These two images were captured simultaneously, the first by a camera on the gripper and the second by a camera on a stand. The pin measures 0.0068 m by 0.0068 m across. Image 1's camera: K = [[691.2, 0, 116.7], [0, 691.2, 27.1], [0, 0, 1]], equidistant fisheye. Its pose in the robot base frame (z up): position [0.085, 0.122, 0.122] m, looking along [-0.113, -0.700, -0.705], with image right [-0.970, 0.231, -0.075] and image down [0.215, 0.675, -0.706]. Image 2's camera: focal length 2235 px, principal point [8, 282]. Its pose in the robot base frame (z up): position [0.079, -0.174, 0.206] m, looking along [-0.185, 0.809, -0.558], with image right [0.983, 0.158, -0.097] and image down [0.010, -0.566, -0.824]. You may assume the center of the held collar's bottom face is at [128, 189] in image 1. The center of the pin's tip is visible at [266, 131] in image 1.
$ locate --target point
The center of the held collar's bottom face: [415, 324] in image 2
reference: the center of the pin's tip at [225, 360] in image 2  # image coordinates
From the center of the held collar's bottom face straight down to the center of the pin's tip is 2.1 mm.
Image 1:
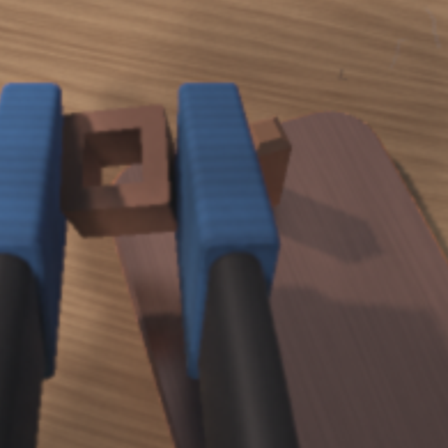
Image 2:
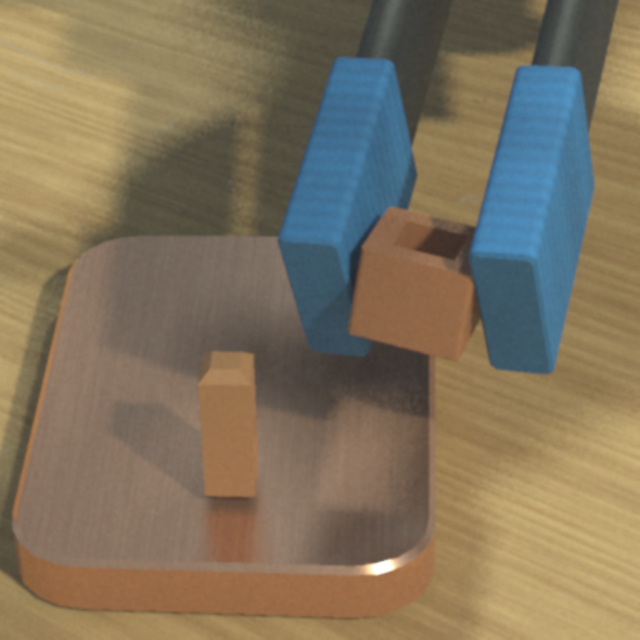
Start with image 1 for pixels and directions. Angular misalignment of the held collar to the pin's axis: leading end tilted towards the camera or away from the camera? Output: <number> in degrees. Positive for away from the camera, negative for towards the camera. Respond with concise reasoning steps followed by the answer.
Leading end at [128, 189]
10 mm back along its center line: [115, 163]
If it were straight, that would be at [124, 152]
The difference has a component of 11.0 px towards the camera
At about 6.01 px/mm, that's 11.0 / 6.01 = 1.8 mm
Its top leans asin(1.8 / 10) = 10° that way, so its leading end points away from the camera
So: 10
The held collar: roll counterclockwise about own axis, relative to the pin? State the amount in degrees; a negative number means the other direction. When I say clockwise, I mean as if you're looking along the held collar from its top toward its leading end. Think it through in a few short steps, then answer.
Across its leading end, its midline runs from [80, 193] to [177, 185]
Matched to the pin, that would run from [82, 204] to [175, 174]
So it's rolled about 14° clockwise
So: -14
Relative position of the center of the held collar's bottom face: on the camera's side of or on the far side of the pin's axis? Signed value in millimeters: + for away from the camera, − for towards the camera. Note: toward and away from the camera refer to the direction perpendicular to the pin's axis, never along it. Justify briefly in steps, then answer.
Image 1: leading end at [128, 189], pin at [266, 131]
Image 2: leading end at [415, 324], pin at [225, 360]
Let g be the gap along the axis, d the offset away from image 1's camera, and s the offset to the right in image 1
s ≈ -21.2 mm
In image 1 it looks -11.9 mm out along the axis: 0.6 g + 0.79 d + 0.12 s = -11.9
In image 2 it looks 3.4 mm out along the axis: 0.81 g - 0.53 d + 0.26 s = 3.4
Solving: g = 2.2 mm, d = -13.5 mm
So: -13.5
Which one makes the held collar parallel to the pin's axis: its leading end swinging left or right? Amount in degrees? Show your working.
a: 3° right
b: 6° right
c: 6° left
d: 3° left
Leading end at [128, 189]
10 mm back along its center line: [115, 163]
If it were straight, that would be at [124, 152]
The difference has a component of 7.0 px left
At about 7.2 px/mm, that's 7.0 / 7.2 = 1.0 mm
Its top leans asin(1.0 / 10) = 6° that way, so its leading end points right
So: c
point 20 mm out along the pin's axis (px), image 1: [278, 46]
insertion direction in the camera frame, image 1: [0.07, 0.71, 0.70]
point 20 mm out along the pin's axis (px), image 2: [218, 232]
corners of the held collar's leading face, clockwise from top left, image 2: [375, 288], [482, 315], [457, 363], [346, 334]
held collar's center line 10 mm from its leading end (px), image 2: [427, 256]
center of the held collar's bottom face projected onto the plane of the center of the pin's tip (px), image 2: [415, 338]
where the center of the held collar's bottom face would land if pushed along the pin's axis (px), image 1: [129, 197]
